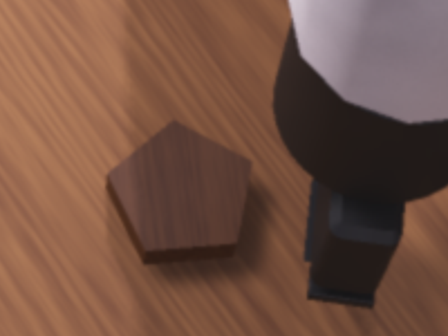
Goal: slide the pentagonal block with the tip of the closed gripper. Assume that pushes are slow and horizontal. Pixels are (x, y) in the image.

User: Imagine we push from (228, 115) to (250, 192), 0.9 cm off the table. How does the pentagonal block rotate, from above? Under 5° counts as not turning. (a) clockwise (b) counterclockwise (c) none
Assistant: a
